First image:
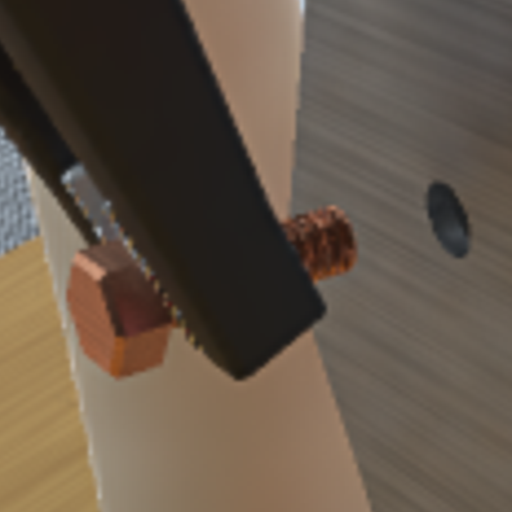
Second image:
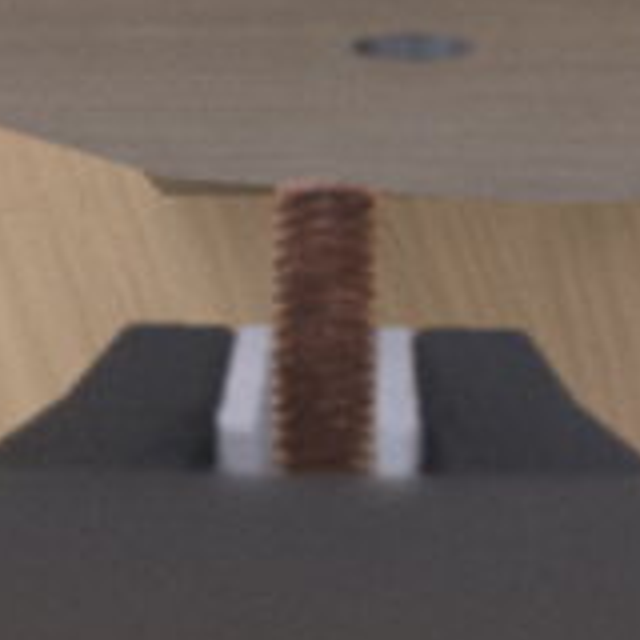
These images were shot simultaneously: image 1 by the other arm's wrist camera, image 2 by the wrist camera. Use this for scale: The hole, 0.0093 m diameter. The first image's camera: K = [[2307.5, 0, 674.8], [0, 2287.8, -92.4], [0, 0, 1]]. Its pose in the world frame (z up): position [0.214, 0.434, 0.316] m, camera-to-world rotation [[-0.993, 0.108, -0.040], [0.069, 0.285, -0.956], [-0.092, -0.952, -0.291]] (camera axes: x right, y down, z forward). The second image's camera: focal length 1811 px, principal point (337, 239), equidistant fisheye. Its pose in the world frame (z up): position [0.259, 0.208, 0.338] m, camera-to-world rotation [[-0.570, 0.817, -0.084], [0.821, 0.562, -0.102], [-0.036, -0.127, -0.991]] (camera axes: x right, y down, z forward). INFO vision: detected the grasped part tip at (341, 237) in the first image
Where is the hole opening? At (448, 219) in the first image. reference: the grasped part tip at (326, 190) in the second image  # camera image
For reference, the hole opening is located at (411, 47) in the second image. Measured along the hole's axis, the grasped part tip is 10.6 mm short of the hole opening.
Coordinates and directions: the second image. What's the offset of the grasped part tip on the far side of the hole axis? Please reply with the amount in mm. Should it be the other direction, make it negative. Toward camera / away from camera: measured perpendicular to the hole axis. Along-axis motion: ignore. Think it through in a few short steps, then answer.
The second image: leading end at (326, 190), hole at (411, 47)
The first image: leading end at (341, 237), hole at (448, 219)
Let g be the gap along the axis, d the offset away from the second image's camera, and s the offset to the right in the second image
s ≈ -6.0 mm
In the second image it looks 10.4 mm out along the axis: 0.97 g + 0.23 d + 0.01 s = 10.4
In the first image it looks -2.5 mm across the axis (down is positive): 0.88 d + 0.47 s = -2.5
Solving: g = 10.7 mm, d = 0.4 mm
=> 0.4
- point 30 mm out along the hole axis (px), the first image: (211, 310)
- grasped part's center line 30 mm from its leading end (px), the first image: (93, 316)
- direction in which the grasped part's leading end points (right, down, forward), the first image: [0.79, -0.20, 0.58]
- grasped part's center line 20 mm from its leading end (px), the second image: (322, 466)
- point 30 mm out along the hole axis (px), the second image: (407, 459)
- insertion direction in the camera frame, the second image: [0.01, -0.99, 0.13]
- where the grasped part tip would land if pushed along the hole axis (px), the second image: (329, 48)
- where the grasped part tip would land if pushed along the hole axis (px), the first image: (420, 207)
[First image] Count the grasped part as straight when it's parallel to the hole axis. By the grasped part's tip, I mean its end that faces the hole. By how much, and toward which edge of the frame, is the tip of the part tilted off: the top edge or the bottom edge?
3° toward the bottom edge
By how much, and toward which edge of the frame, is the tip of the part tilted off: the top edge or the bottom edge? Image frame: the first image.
3° toward the bottom edge
